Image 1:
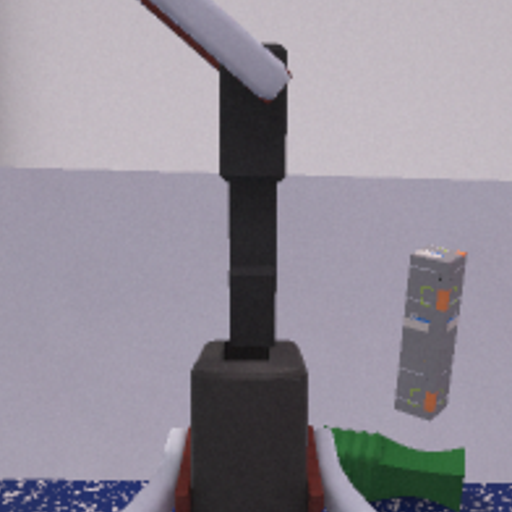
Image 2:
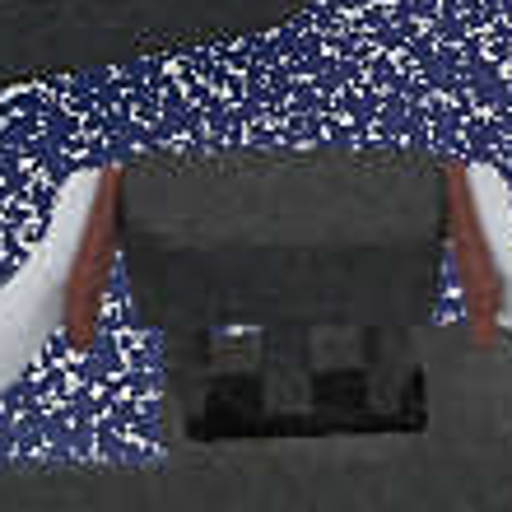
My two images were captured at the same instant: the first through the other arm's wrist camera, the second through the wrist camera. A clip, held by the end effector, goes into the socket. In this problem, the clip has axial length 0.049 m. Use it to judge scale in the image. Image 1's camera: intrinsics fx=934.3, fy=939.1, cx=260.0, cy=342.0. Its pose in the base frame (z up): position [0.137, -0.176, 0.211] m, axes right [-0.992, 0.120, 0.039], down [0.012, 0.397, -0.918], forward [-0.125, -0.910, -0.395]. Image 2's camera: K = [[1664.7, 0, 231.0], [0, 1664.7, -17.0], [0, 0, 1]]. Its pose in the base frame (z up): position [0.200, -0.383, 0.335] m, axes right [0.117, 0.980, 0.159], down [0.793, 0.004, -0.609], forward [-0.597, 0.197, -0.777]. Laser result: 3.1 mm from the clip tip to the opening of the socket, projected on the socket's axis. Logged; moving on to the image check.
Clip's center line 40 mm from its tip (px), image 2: (283, 234)
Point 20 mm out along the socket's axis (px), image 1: (245, 239)
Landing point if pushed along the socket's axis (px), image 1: (253, 348)
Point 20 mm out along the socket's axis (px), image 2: (287, 337)

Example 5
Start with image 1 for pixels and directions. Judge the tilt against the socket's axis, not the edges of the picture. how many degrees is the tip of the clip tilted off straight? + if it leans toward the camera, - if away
-5°

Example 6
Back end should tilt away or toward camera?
away
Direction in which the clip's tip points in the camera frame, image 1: [0.00, 0.98, 0.20]

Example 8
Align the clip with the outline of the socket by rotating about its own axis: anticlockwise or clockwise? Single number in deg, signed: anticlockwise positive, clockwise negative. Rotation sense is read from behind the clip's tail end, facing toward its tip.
0
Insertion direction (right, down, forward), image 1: [0.00, 0.99, 0.11]
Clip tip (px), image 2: (288, 384)
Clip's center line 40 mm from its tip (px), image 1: (253, 108)
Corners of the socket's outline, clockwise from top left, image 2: (186, 375), (424, 364), (428, 432), (184, 442)

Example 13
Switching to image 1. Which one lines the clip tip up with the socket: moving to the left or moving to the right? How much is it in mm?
Left, 1.3 mm

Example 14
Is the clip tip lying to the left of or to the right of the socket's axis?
Right
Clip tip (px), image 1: (253, 332)
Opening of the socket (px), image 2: (304, 403)
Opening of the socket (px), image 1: (245, 349)

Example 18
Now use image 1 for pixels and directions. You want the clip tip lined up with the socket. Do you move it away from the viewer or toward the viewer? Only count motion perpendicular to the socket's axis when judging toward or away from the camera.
Toward

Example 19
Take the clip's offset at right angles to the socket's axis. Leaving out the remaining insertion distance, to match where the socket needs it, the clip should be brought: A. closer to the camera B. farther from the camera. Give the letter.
A
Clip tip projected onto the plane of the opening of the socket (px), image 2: (291, 393)

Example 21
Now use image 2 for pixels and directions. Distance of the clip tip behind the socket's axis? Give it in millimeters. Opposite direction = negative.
1.7

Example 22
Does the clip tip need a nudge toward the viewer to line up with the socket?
Yes
